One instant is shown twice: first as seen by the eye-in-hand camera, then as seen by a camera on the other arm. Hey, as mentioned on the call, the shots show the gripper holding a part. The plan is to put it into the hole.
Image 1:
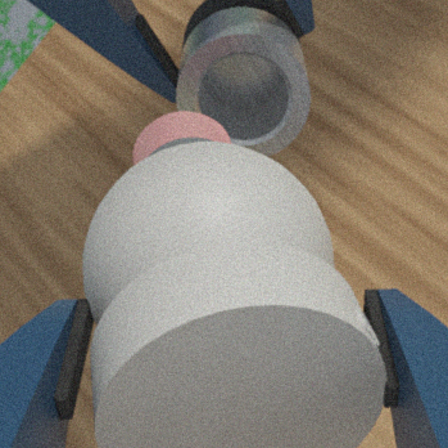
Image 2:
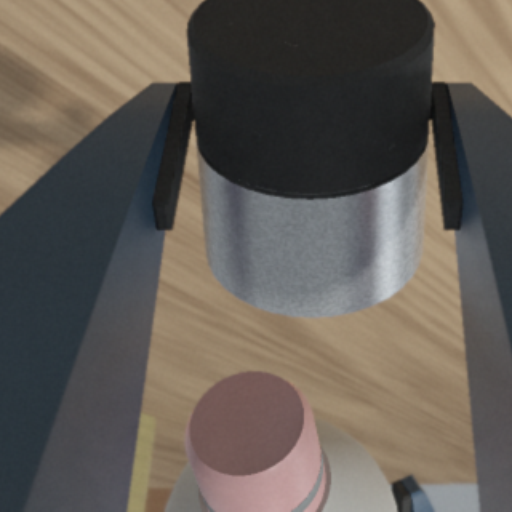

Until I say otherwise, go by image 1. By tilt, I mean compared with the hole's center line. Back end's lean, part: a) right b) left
a
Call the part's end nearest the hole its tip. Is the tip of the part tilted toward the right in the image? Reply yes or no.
no
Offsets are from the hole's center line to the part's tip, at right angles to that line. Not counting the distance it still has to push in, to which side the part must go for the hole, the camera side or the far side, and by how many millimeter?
To the far side, 0.8 mm.
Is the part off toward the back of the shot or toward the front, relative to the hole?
Toward the front
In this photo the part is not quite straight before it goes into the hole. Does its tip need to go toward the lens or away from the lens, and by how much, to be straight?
Away from the lens, 5°
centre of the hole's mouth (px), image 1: (243, 100)
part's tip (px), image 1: (181, 150)
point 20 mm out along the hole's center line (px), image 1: (244, 138)
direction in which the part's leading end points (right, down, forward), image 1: [-0.21, -0.64, 0.74]
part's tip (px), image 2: (246, 421)
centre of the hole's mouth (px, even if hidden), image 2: (314, 240)
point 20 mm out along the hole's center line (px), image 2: (316, 341)
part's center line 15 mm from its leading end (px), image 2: (261, 471)
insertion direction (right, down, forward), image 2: [0.00, -0.86, -0.51]
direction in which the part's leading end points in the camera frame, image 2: [-0.10, -0.76, -0.64]
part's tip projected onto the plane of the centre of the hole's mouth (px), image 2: (237, 276)
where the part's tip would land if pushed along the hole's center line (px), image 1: (187, 93)
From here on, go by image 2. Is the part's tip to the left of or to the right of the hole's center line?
left
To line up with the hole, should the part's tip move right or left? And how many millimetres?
11.1 mm right
